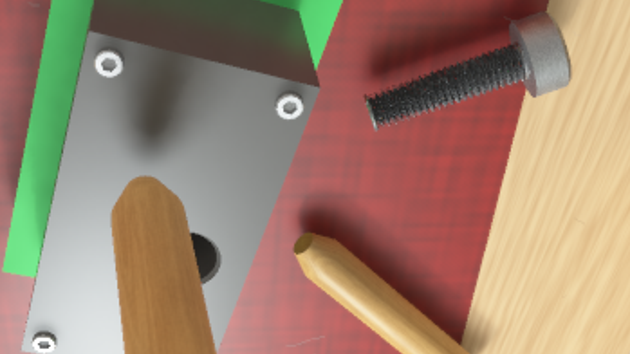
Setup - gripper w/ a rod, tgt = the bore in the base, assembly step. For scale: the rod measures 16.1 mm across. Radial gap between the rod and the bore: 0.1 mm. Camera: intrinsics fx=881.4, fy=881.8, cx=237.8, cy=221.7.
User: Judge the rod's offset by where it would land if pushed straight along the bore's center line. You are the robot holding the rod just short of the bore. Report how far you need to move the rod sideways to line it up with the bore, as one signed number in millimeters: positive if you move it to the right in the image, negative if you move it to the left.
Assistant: +9.7 mm
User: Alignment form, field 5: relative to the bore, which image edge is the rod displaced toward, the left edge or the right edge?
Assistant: Left edge
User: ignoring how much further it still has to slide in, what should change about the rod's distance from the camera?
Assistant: make it farther
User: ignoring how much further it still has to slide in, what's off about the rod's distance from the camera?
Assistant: it's too close
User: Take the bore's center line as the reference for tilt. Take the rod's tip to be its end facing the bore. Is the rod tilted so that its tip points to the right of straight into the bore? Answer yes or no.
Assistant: no
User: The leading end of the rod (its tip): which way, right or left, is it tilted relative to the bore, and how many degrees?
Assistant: Left, 7°
